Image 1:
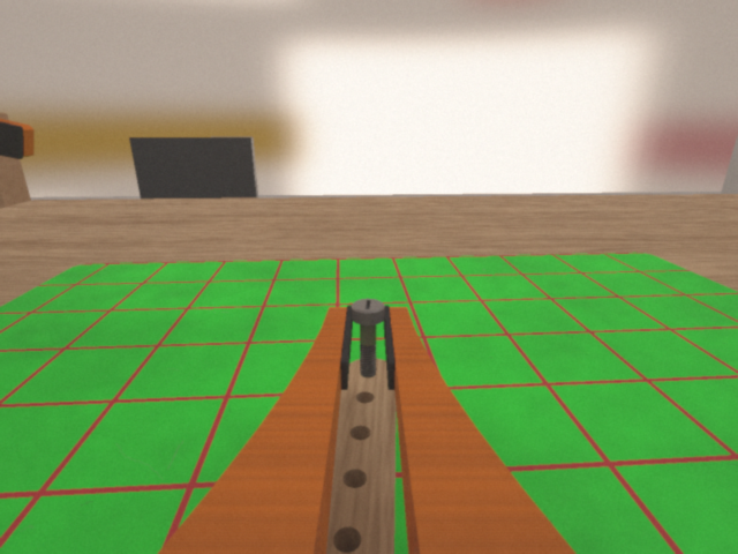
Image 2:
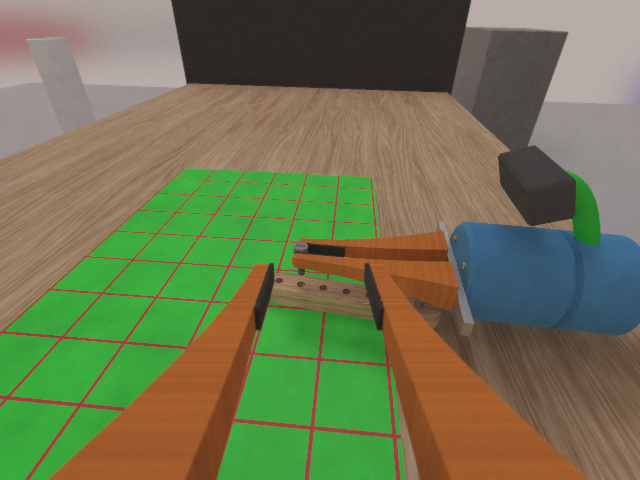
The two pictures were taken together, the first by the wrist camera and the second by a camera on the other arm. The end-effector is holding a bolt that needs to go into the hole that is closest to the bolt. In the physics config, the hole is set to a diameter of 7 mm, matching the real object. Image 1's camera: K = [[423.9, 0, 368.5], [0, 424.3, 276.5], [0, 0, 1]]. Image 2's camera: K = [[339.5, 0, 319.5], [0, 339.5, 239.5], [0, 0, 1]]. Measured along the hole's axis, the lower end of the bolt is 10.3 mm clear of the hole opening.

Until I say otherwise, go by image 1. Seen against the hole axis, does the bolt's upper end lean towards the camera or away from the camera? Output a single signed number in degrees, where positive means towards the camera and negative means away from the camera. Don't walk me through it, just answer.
0
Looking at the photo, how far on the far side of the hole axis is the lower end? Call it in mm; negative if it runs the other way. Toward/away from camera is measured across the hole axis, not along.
0
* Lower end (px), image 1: (368, 373)
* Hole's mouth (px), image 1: (364, 397)
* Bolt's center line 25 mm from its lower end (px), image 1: (368, 311)
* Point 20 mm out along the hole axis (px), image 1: (364, 350)
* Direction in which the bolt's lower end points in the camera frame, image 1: [0.00, 0.94, 0.35]
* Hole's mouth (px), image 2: (301, 284)
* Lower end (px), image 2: (301, 273)
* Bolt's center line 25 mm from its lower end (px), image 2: (300, 248)
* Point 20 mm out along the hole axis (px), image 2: (300, 265)
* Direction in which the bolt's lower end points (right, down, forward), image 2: [-0.02, 0.83, 0.55]
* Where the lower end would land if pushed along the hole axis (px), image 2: (301, 283)
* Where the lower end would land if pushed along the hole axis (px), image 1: (368, 397)
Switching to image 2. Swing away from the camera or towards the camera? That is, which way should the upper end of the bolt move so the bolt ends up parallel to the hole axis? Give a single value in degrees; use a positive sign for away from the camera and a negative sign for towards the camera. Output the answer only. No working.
0
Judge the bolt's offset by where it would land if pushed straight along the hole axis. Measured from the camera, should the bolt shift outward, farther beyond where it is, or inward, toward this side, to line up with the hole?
Inward
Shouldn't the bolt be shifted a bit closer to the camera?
Yes
